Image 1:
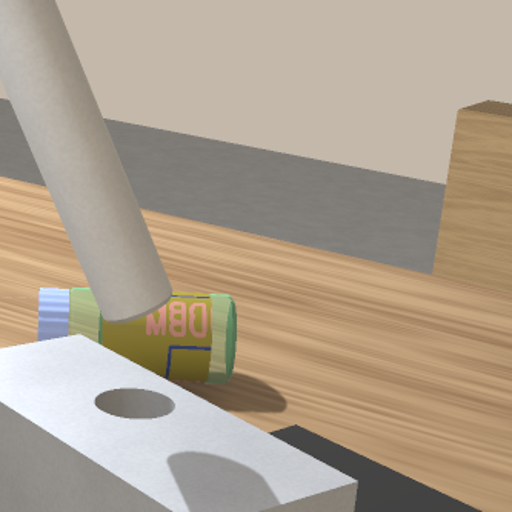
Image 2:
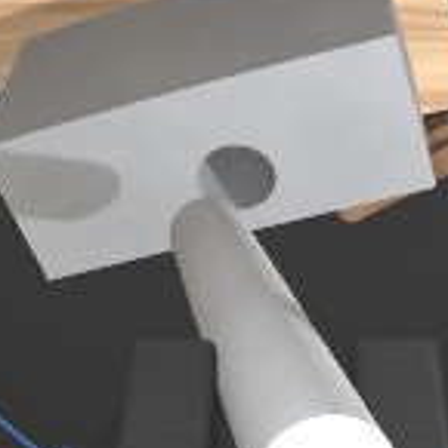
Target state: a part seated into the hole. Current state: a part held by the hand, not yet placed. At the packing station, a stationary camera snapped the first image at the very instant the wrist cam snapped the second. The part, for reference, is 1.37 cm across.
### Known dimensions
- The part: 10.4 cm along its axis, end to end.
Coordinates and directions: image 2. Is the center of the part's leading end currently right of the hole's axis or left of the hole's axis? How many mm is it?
Left, 4.8 mm

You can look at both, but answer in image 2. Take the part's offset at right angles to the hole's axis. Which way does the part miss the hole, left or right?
left

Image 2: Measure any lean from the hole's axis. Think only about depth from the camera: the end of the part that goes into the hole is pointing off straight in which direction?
Away from the camera
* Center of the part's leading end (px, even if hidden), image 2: [207, 232]
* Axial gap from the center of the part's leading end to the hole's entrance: 20.8 mm
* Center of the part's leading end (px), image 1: [139, 308]
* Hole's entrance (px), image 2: [236, 178]
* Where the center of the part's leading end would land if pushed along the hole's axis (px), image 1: [132, 413]
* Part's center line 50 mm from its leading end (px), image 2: [245, 312]
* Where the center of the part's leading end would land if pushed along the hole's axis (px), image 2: [212, 169]
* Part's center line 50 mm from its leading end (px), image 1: [30, 46]
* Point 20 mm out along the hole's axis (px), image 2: [232, 238]
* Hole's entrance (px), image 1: [134, 403]

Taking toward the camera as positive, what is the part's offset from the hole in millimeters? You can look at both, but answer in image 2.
1.6 mm

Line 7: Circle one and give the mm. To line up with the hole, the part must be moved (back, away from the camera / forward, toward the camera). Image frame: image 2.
Back, away from the camera, 1.6 mm

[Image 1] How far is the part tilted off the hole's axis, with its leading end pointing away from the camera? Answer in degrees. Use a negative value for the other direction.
-1
